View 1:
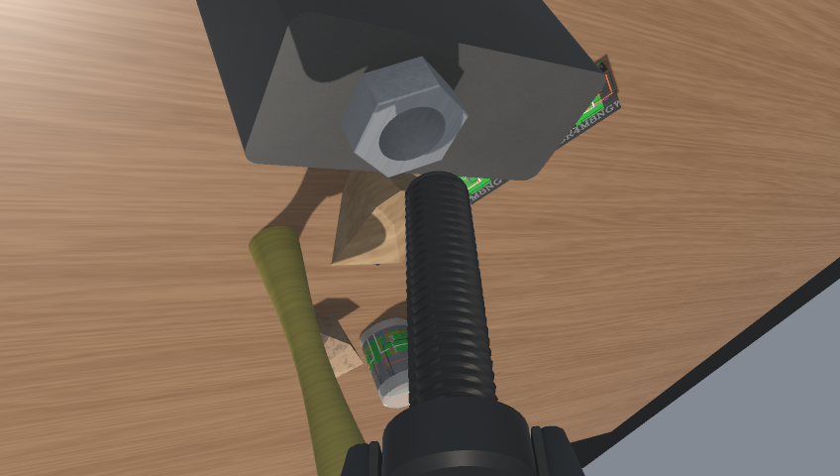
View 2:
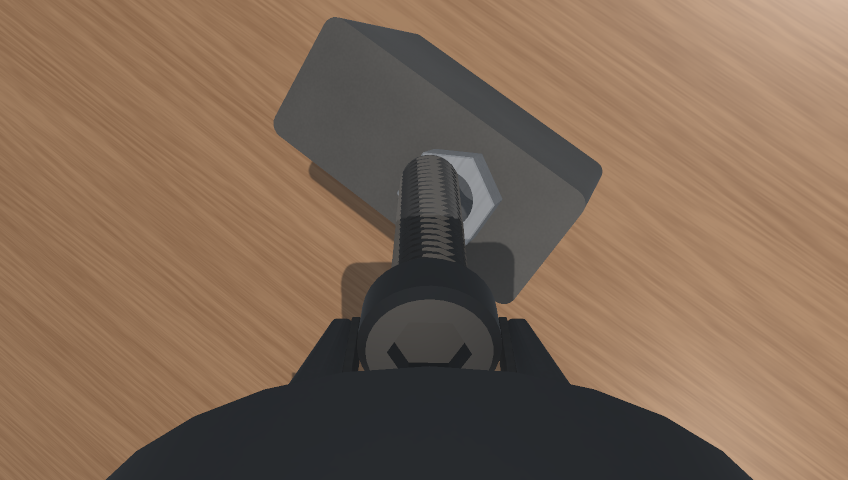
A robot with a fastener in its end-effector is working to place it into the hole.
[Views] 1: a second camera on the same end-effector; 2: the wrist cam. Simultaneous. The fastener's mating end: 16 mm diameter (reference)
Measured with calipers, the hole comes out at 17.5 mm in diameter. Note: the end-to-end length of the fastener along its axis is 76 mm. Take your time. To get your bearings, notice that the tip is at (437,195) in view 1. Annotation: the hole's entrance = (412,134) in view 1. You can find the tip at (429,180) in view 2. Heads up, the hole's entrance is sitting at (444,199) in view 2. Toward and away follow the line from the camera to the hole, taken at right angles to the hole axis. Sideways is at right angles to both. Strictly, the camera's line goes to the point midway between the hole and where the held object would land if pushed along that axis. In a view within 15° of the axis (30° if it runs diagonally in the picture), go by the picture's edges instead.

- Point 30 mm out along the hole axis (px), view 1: (461,226)
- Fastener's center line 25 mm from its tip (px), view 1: (442,268)
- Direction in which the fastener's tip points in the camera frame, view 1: [-0.04, -0.68, 0.74]
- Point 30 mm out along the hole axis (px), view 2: (409,219)
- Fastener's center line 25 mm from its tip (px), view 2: (429,221)
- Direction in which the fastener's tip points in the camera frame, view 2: [0.00, -0.46, 0.89]
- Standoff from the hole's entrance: 14.3 mm
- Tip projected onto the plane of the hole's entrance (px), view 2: (444,174)
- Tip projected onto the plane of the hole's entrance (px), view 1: (415,154)
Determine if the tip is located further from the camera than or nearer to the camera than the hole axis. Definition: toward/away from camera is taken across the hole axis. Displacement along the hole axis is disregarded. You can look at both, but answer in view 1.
Further
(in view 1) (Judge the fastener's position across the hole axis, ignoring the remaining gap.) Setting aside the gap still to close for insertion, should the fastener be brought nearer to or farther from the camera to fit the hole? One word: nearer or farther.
nearer
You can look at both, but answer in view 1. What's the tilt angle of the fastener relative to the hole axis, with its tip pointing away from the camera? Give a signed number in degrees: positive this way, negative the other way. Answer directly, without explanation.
18
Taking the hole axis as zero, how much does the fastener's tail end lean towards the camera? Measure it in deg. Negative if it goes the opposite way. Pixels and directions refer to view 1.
18
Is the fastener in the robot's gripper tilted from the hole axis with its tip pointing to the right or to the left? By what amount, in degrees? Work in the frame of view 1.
14° right
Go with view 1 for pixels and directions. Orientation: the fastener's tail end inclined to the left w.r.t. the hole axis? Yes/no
Yes
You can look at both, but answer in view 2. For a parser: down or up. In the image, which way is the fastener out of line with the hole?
up
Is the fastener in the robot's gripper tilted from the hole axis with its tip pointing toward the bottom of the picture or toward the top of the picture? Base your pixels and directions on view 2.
Up
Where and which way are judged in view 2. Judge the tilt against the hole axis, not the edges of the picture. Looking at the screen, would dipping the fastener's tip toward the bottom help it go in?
Yes
